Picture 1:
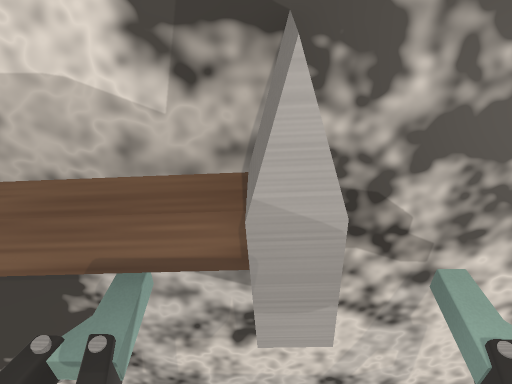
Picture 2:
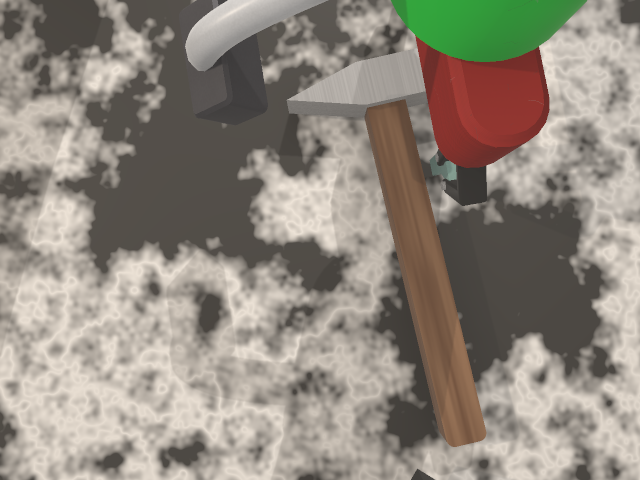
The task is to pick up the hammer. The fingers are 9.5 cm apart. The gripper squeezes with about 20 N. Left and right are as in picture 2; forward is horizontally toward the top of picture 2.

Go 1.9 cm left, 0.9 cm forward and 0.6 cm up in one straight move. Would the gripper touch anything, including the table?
Yes.
